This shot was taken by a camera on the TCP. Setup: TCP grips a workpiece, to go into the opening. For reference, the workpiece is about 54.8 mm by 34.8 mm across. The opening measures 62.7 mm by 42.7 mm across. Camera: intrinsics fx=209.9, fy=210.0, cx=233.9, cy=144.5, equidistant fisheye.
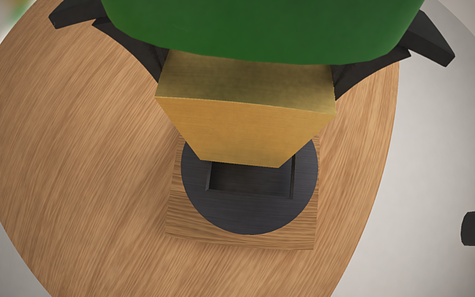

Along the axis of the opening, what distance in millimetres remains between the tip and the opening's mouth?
Unclear from nearly end-on: roughly 5 to 22 mm. A side view would settle it.

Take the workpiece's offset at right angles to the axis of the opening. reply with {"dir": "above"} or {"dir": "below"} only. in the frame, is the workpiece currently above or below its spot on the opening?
{"dir": "above"}

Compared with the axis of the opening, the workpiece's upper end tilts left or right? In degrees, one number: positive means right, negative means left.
0.0
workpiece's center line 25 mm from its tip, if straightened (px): (243, 127)

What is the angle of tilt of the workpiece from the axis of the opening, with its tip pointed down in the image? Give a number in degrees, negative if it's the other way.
0.0
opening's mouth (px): (252, 165)
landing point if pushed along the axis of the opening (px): (241, 145)
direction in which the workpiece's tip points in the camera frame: [0.00, 0.28, 0.96]
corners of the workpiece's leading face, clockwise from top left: (207, 114), (280, 121), (278, 167), (200, 159)
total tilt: 0.0°
